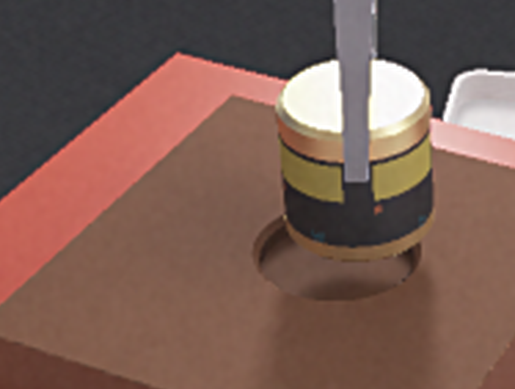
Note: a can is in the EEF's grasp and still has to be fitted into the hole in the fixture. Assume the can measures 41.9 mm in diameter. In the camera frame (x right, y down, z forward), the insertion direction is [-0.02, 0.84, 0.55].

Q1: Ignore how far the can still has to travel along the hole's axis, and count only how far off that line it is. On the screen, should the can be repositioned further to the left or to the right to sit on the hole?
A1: It should be repositioned further to the left.
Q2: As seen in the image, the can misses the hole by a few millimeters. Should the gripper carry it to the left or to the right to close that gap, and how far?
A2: To the left, 6.8 mm
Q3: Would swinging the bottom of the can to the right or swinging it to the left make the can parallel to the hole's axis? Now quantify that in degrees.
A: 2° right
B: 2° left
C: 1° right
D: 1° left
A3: B
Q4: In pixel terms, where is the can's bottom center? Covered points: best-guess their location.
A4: x=360, y=223
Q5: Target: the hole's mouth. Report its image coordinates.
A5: x=337, y=250
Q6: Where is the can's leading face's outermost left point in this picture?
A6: x=293, y=226
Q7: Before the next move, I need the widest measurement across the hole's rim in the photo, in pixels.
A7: 155 px
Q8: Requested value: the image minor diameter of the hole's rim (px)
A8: 90 px
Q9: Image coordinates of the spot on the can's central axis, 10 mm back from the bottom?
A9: x=358, y=193
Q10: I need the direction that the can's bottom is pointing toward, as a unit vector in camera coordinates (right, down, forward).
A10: [0.02, 0.84, 0.54]
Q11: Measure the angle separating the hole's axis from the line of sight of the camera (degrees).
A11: 54°
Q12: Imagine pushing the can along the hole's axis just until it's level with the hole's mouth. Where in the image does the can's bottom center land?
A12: x=360, y=249
